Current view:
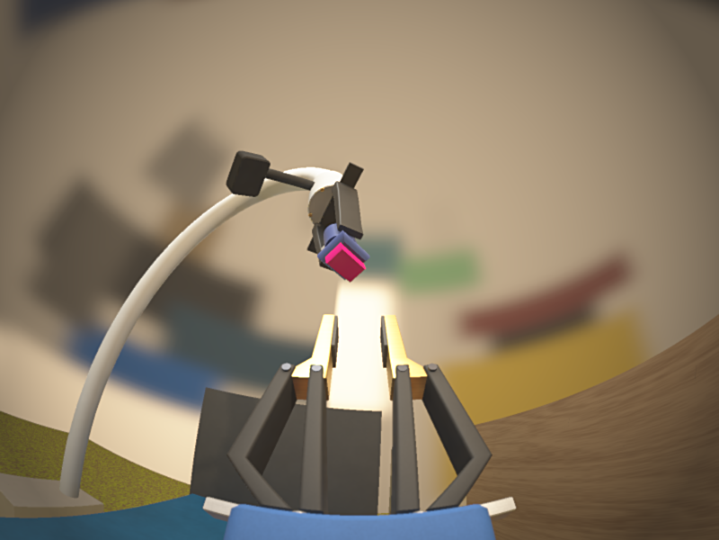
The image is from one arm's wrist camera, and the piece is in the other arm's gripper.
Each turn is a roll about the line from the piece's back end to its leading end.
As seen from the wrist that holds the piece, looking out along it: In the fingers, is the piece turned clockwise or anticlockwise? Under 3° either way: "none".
anticlockwise
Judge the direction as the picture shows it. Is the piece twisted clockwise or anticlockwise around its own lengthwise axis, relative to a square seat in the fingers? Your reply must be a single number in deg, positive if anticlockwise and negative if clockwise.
-20.0
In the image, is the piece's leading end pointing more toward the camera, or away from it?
toward
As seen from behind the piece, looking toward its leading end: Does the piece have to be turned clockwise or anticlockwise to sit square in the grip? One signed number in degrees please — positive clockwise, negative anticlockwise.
20.0
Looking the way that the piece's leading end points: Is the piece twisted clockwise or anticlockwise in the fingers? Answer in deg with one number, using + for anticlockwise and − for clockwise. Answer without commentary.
20.0
